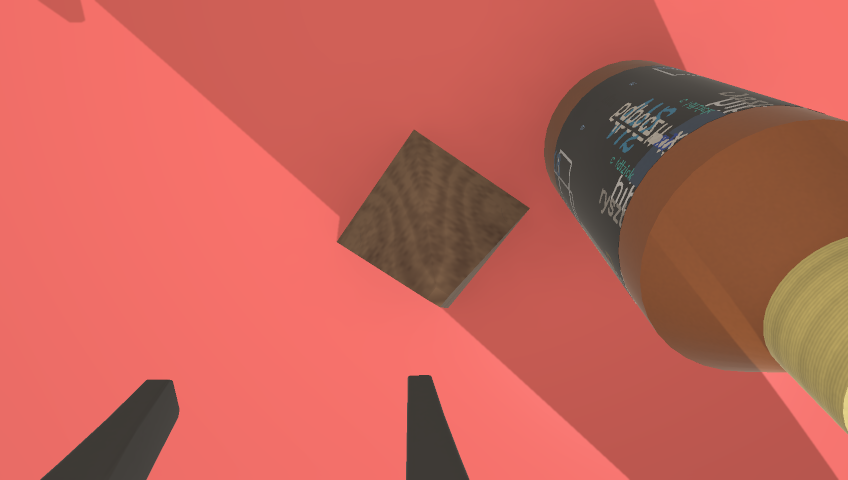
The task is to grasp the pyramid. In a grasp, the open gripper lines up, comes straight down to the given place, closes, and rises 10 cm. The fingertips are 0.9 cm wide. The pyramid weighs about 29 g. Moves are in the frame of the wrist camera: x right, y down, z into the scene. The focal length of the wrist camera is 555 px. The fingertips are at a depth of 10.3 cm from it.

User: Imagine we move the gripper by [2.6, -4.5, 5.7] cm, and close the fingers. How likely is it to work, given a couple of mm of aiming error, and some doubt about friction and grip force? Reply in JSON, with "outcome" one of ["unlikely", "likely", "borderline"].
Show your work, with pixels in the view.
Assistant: Open fingertips: [355, 184] and [503, 183]
Their height above the table: 3.2 cm
Way in: clear.
Between the pads: nothing. They close 0.8 cm to the side of it.
Answer: {"outcome": "unlikely"}

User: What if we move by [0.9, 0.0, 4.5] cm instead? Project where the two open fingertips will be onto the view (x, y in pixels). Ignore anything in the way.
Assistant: [285, 348] and [446, 345]

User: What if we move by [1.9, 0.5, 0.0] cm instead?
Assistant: [276, 423] and [507, 419]
